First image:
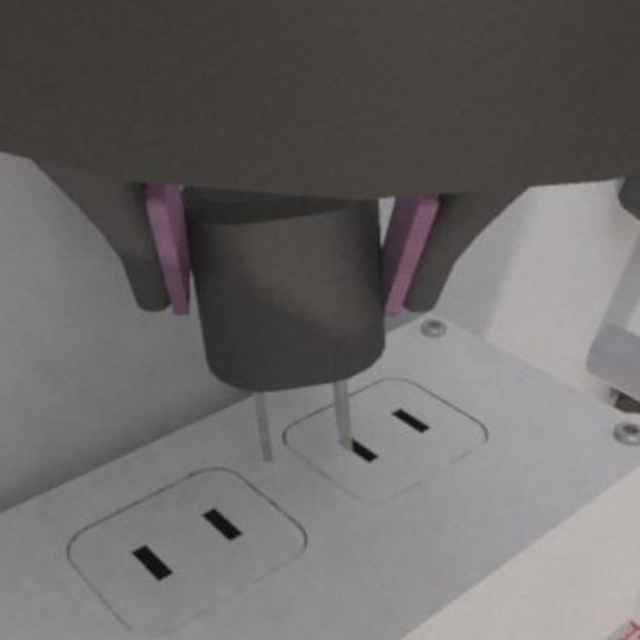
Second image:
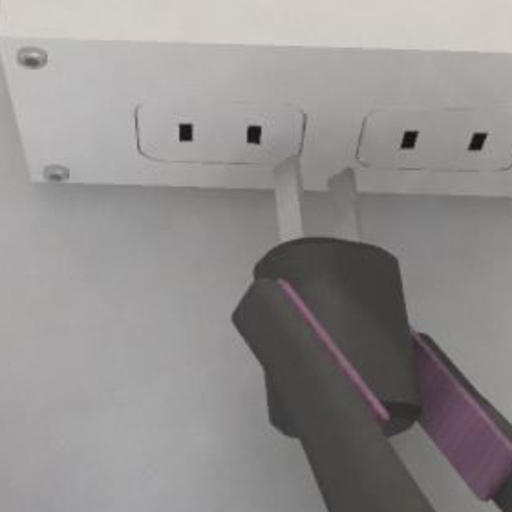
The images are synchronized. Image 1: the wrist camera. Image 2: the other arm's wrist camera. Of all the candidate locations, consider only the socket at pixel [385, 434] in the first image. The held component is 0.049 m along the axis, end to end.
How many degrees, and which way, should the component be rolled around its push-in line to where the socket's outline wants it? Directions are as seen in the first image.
33° counterclockwise.

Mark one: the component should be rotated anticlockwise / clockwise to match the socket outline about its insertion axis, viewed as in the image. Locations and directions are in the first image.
anticlockwise

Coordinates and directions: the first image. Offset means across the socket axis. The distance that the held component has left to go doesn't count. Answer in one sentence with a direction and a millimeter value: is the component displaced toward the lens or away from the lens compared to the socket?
It is displaced 12 mm toward the lens.

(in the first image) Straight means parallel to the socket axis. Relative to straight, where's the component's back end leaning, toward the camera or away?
It's leaning toward the camera.

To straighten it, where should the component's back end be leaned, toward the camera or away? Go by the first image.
It should be leaned away from the camera.

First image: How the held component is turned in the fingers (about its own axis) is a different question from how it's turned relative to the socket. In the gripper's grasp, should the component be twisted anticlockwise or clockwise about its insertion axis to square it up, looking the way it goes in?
Clockwise

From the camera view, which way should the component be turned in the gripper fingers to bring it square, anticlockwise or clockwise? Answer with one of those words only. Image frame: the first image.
clockwise

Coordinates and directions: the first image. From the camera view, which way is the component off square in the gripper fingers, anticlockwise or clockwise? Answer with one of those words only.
anticlockwise

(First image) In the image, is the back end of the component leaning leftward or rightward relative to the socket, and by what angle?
Leftward, 5°

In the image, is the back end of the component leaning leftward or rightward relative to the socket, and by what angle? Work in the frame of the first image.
Leftward, 5°

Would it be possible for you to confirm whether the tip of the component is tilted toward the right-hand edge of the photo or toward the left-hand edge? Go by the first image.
It is tilted toward the right-hand edge.

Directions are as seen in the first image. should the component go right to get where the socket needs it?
yes

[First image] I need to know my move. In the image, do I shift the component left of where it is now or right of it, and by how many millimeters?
Right of it, 13 mm

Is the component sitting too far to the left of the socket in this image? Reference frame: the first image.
Yes
